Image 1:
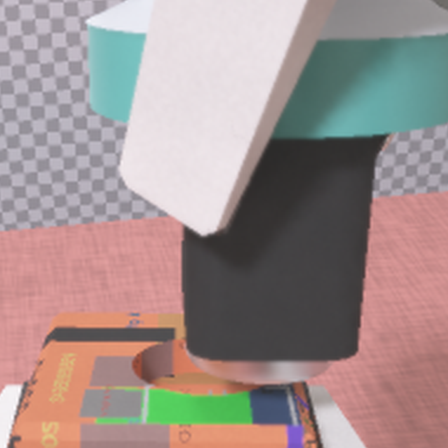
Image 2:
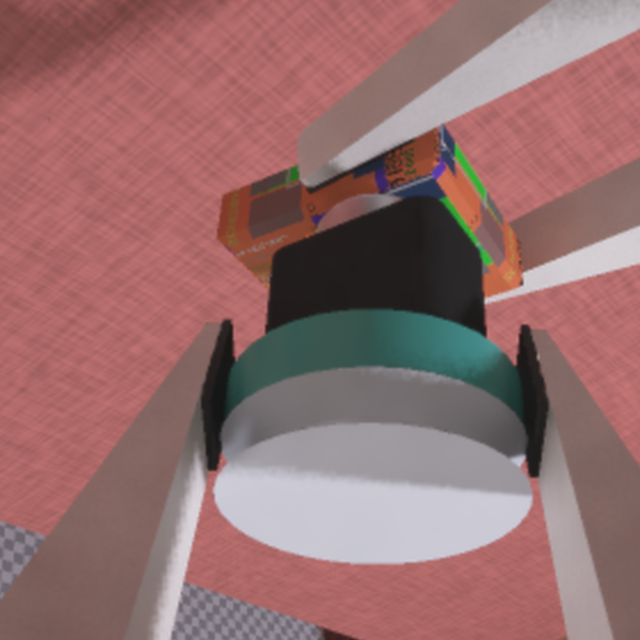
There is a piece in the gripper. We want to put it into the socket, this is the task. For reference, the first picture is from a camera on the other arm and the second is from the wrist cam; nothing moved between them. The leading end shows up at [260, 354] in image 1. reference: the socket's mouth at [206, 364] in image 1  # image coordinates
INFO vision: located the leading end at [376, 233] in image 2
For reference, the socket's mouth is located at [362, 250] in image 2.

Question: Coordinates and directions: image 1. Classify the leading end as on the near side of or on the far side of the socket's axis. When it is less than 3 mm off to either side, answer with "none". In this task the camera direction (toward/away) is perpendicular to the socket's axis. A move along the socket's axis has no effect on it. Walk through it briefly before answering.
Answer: Image 1: leading end at [260, 354], socket at [206, 364]
Image 2: leading end at [376, 233], socket at [362, 250]
Let g be the gap along the axis, d the offset away from image 1's camera, and s the offset to the right in image 1
s ≈ 9.5 mm
In image 1 it looks 1.9 mm out along the axis: 0.92 g + 0.38 d - 0.01 s = 1.9
In image 2 it looks 2.8 mm across the axis (right is positive): -0.89 d - 0.46 s = 2.8
Solving: g = 5.5 mm, d = -8.1 mm
=> Near side
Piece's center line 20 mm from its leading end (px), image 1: [266, 240]
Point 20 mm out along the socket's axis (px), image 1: [208, 257]
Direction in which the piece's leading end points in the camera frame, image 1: [0.00, 0.90, 0.45]
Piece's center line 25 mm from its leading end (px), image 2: [375, 327]
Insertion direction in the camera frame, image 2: [0.02, -0.82, 0.57]
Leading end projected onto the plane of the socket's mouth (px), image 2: [377, 214]
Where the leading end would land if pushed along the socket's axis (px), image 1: [259, 384]
